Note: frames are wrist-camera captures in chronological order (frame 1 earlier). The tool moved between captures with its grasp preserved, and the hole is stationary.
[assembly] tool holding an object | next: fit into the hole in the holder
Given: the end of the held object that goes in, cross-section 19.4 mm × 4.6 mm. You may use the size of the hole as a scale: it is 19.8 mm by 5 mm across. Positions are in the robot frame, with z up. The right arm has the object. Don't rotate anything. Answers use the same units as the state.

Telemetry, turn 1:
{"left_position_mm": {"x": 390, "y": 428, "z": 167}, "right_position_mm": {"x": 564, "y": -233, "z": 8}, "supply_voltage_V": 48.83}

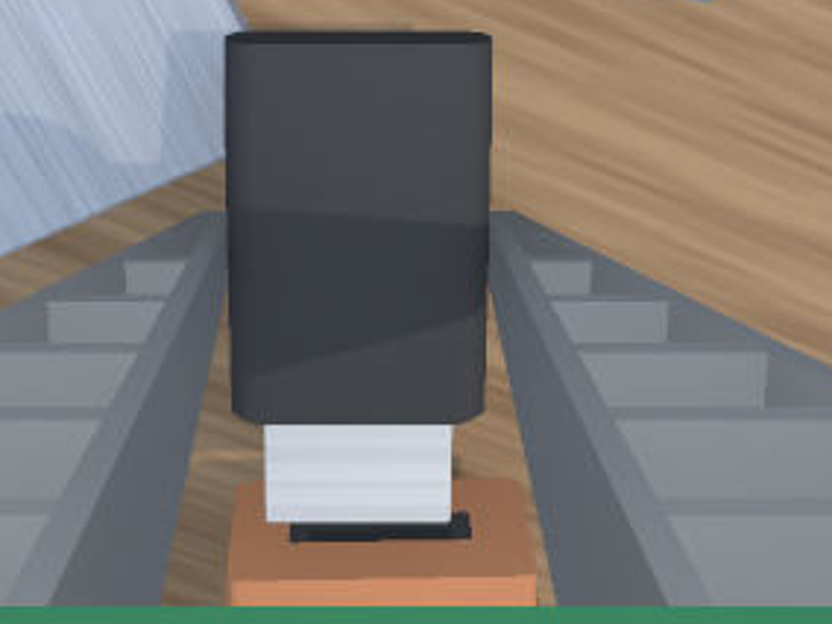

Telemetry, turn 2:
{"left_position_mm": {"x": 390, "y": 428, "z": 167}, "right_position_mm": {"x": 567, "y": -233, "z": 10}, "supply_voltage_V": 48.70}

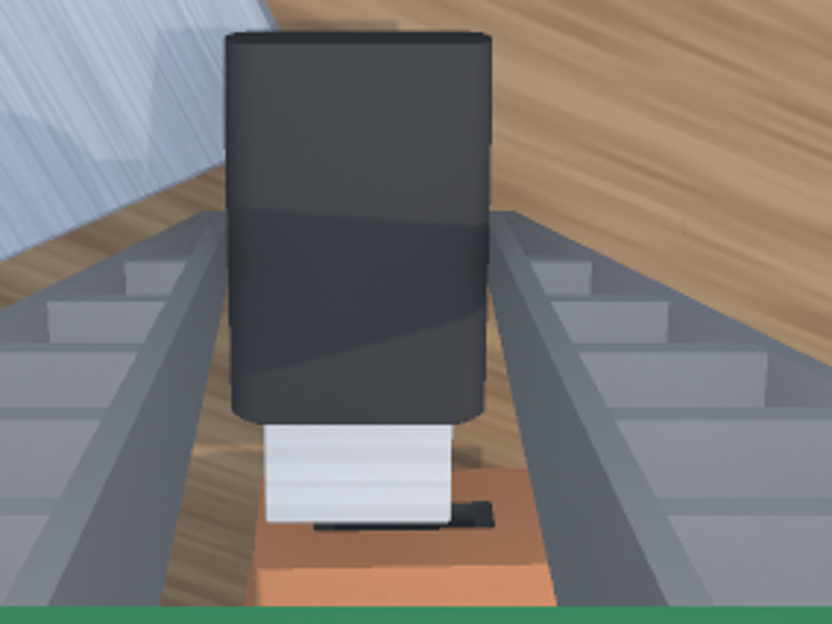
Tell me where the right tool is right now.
{"x": 567, "y": -233, "z": 10}
